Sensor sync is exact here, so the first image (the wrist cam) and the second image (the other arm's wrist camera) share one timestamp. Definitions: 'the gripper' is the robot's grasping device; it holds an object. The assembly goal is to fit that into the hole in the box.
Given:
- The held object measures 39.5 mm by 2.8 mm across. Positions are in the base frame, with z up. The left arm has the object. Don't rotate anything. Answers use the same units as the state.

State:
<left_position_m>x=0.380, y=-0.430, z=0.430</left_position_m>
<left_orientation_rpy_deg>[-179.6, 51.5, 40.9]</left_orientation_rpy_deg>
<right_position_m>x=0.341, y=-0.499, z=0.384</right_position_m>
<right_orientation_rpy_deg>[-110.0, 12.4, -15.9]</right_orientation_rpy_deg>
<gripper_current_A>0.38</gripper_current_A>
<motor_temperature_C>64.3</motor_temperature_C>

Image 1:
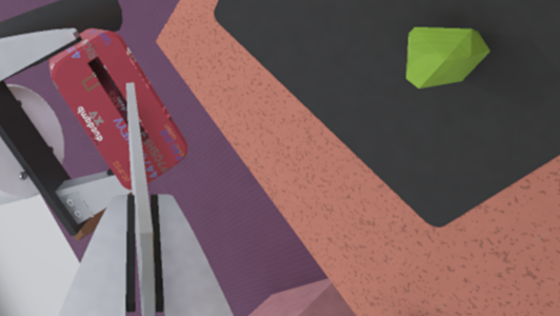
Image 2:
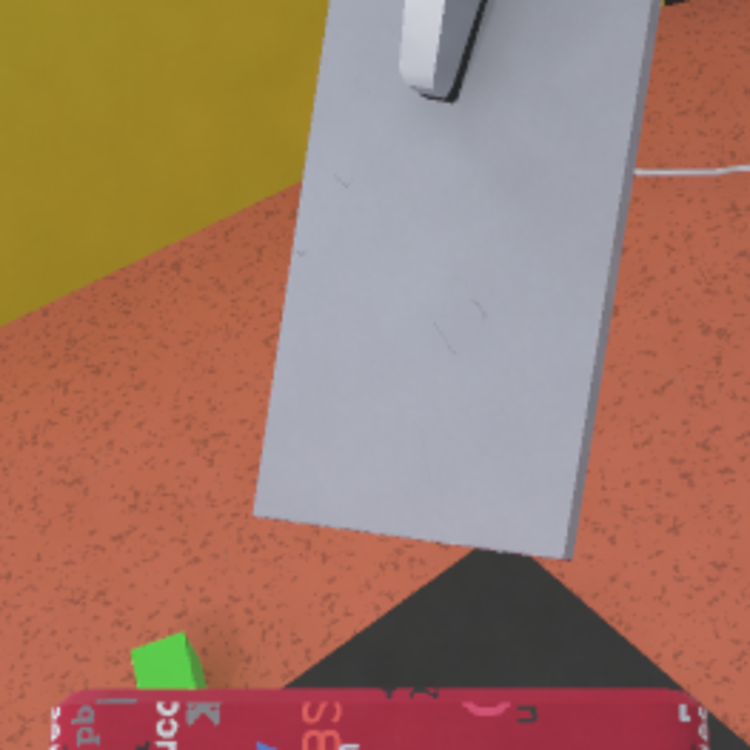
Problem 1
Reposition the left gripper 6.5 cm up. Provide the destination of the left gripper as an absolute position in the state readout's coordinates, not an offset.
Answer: x=0.380, y=-0.430, z=0.495
